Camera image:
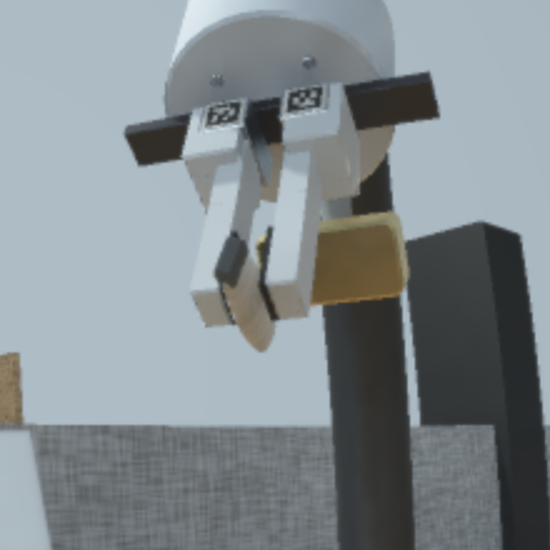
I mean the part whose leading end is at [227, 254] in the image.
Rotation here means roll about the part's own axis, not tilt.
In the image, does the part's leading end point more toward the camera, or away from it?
toward
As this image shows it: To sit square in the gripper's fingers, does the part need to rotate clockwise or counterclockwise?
counterclockwise
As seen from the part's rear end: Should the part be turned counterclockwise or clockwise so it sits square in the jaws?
clockwise
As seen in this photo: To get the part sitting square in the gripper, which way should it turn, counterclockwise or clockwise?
counterclockwise
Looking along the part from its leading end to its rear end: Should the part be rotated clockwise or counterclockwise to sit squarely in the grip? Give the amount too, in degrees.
counterclockwise, 20°
